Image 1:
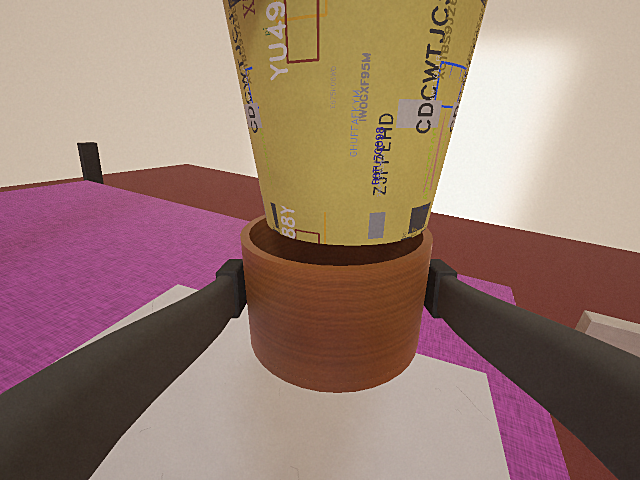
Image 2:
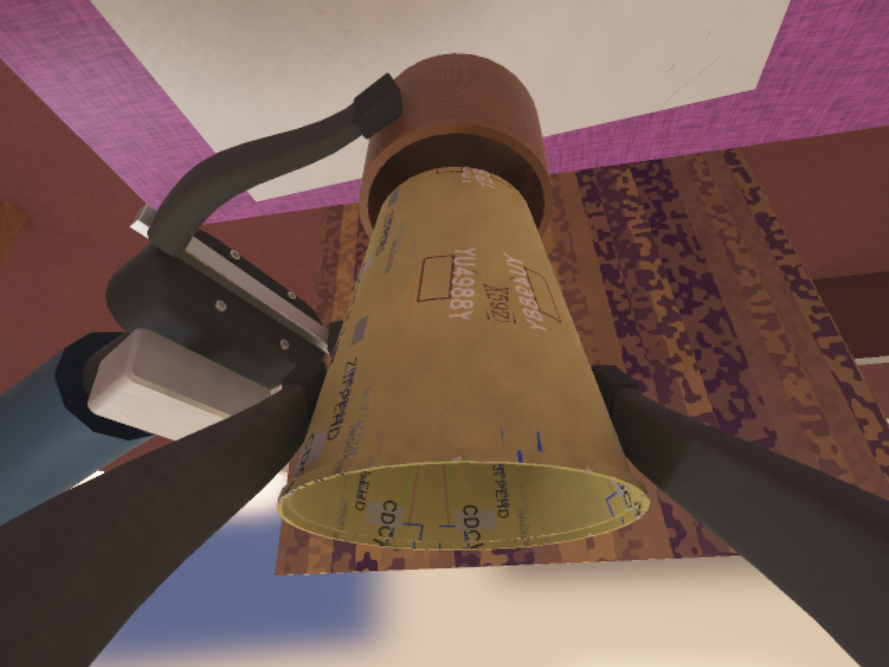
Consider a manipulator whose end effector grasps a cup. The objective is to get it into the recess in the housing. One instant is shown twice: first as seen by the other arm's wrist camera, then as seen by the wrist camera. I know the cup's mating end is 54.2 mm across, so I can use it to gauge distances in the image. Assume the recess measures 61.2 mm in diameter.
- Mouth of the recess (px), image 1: (335, 228)
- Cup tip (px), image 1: (345, 217)
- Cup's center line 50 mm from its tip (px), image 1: (350, 51)
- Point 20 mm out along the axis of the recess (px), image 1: (336, 172)
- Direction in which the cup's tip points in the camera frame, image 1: [0.00, 0.93, 0.36]
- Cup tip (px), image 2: (454, 235)
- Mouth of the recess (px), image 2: (455, 216)
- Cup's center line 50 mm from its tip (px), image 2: (457, 355)
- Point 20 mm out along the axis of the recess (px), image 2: (455, 257)
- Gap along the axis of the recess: 0.51 cm
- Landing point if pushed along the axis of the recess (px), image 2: (454, 225)
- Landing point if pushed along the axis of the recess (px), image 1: (345, 231)
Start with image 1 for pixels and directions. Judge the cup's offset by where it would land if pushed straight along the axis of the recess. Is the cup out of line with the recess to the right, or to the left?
right
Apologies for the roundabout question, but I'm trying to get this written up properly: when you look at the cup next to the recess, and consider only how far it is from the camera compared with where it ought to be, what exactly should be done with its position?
Move it farther from the camera
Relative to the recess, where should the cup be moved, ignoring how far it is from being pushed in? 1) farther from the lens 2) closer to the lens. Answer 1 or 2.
1
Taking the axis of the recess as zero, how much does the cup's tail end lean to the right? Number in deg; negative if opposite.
0
